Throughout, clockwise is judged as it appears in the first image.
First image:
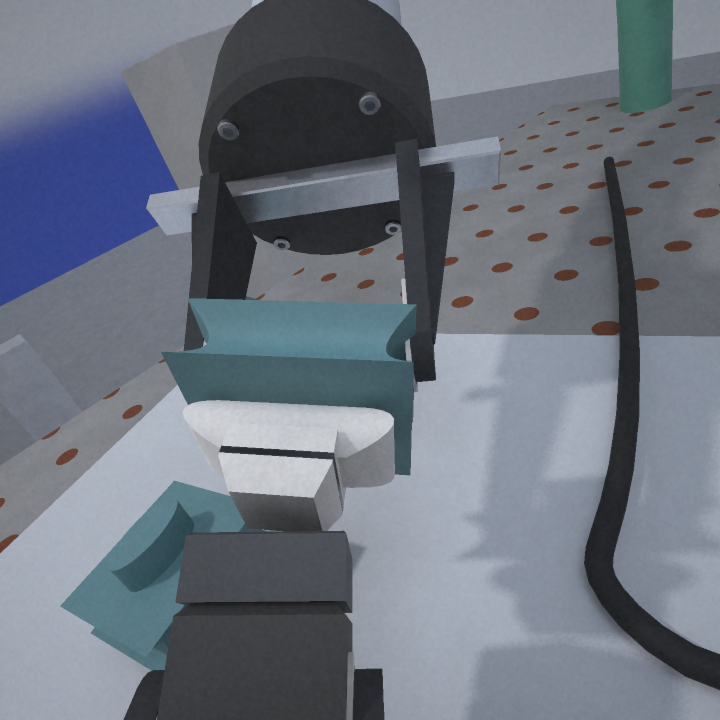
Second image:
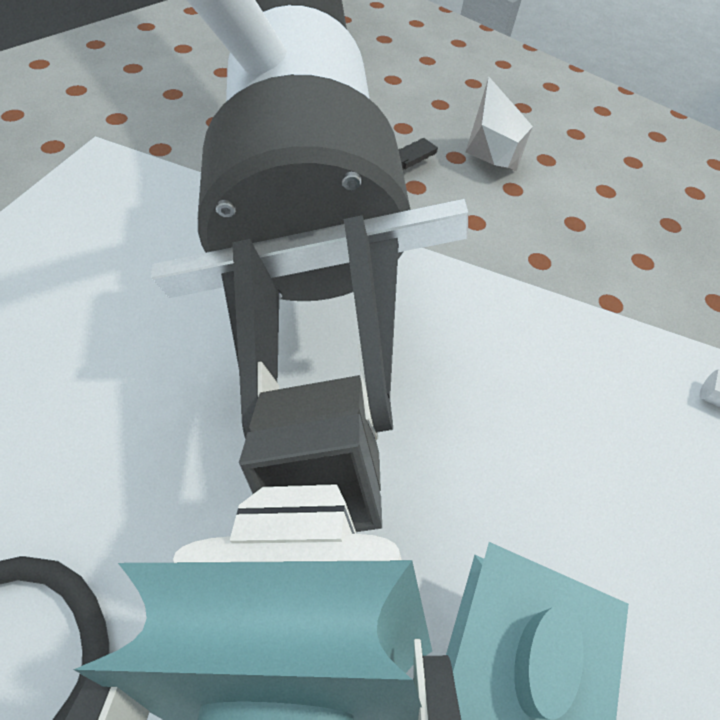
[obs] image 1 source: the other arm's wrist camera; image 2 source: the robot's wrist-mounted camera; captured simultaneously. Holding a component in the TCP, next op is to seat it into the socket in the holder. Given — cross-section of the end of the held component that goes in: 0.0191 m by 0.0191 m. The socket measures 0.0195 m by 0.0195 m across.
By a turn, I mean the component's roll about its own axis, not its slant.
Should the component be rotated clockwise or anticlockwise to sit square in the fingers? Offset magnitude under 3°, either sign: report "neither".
Anticlockwise
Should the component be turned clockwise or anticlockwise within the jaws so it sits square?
Anticlockwise
